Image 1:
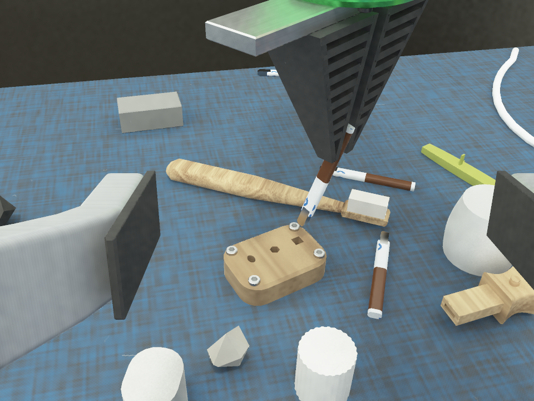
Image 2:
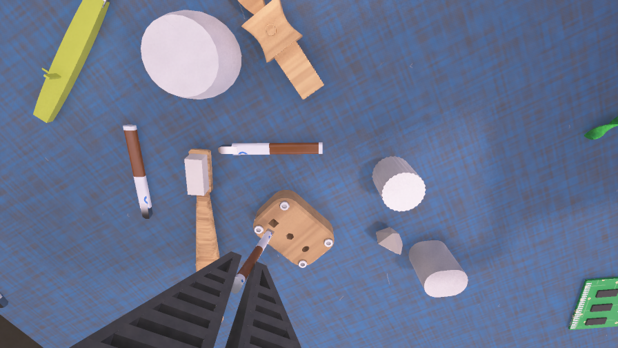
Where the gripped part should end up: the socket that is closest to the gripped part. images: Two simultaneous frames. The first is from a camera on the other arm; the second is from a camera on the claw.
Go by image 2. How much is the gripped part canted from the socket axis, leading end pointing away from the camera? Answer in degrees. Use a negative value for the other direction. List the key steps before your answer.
Leading end at (270, 231)
50 mm back along its center line: (243, 273)
If it were straight, that would be at (255, 304)
The difference has a component of 24.0 px closer to the camera
At about 1.93 px/mm, that's 24.0 / 1.93 = 12.4 mm
Its rear end leans asin(12.4 / 50) = 14° that way, so its leading end points farther from the camera
So: 14

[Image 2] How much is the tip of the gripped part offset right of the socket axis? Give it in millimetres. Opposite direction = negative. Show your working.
Leading end at (270, 231), socket at (273, 223)
Gap along the axis ≈ 10.7 mm
Pushed straight in, it lands at (272, 221)
Its miss has a component of 1.6 px left
Scale that way ≈ 1.69 px/mm
Offset = 1.6 / 1.69 = 0.9 mm
So: -0.9

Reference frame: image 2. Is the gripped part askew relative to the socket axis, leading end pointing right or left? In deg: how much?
8 degrees right

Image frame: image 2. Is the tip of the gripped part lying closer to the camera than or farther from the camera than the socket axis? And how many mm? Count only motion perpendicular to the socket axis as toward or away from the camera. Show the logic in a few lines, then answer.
Image 2: leading end at (270, 231), socket at (273, 223)
Image 1: leading end at (301, 224), socket at (297, 240)
Let g be the gap along the axis, d the offset away from image 2's camera, and s the offset to the right in image 2
s ≈ -0.9 mm
In image 2 it looks 5.0 mm out along the axis: 0.55 g + 0.84 d = 5.0
In image 1 it looks 1.3 mm across the axis (right is positive): -0.93 d - 0.37 s = 1.3
Solving: g = 10.7 mm, d = -1.0 mm
So: 1.0 mm closer
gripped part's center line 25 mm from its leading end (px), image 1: (319, 185)
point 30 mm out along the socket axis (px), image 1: (301, 193)
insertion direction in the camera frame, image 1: [-0.02, 0.78, 0.62]
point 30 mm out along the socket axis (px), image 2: (267, 256)
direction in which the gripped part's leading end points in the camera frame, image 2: [0.07, -0.13, 0.99]
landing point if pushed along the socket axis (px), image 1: (300, 240)

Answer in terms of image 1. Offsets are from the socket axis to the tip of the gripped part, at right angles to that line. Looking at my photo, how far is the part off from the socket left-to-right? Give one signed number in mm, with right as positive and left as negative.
+1.3 mm
